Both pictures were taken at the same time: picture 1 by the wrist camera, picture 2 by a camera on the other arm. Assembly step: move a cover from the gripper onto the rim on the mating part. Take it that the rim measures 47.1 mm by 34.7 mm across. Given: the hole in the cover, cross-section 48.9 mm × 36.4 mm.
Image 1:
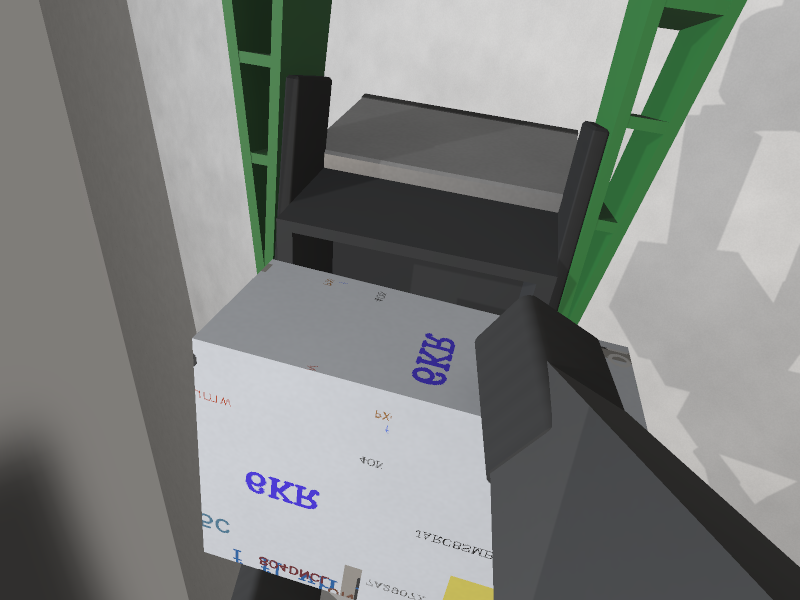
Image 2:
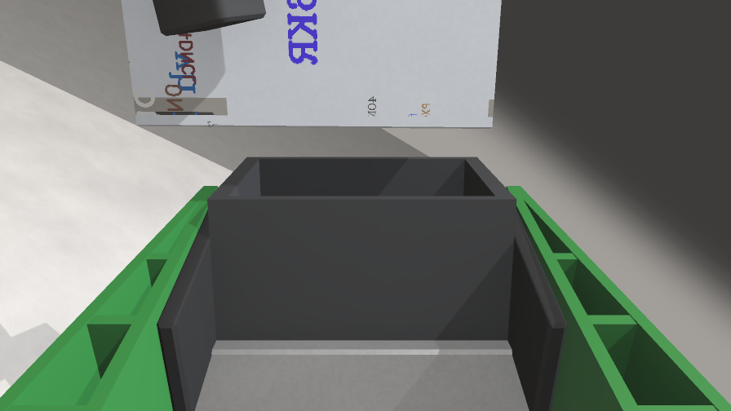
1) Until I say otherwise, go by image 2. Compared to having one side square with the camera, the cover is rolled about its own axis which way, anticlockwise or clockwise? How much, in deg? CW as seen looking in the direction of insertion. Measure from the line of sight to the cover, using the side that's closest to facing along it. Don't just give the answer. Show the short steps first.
Across its leading end, its midline runs from [177, 100] to [473, 102]
Square to the camera, that would run from [174, 102] to [471, 99]
So it's rolled about 5° clockwise
Final answer: Clockwise, 5°

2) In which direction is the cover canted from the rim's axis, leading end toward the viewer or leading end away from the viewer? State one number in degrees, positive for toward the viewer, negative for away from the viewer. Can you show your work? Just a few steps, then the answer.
If it were straight, the cover would be seen about 84° from end-on
It's seen about 79° from end-on
Its tail end leans 84 - 79 = 5° toward the viewer, so its leading end points away from the viewer
Final answer: -5

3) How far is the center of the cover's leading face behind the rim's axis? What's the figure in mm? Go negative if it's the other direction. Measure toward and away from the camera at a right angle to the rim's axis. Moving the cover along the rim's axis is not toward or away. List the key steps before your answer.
Image 2: leading end at [324, 101], rim at [361, 175]
Image 1: leading end at [420, 404], rim at [401, 329]
Let g be the gap along the axis, d the offset away from image 2's camera, and s the offset to the right in image 2
s ≈ -6.6 mm
In image 2 it looks 13.4 mm out along the axis: 0.98 g + 0.21 d + 0.01 s = 13.4
In image 1 it looks 10.6 mm out along the axis: 0.64 g + 0.75 d + 0.16 s = 10.6
Solving: g = 12.7 mm, d = 4.7 mm
Final answer: 4.7

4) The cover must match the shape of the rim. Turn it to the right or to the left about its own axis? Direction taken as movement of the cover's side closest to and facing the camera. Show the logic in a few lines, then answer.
Across its leading end, its midline runs from [177, 100] to [473, 102]
Matched to the rim, that would run from [176, 100] to [472, 101]
So it's rolled about 2° to the left
Final answer: Right

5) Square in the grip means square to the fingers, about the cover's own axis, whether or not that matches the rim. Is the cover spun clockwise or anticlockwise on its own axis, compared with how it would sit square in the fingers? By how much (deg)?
Anticlockwise, 28°
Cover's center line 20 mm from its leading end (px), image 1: [392, 498]
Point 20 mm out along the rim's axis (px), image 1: [371, 407]
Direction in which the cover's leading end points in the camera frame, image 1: [0.22, -0.48, 0.85]
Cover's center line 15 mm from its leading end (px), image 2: [322, 14]
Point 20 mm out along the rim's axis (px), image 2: [361, 60]
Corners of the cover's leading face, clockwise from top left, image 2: [136, 126], [206, 81], [460, 82], [491, 129]
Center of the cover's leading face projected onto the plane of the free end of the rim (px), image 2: [325, 169]
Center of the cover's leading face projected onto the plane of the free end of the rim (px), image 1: [434, 356]

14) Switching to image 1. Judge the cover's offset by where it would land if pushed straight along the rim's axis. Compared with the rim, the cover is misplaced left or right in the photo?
Right

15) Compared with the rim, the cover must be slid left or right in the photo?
Left
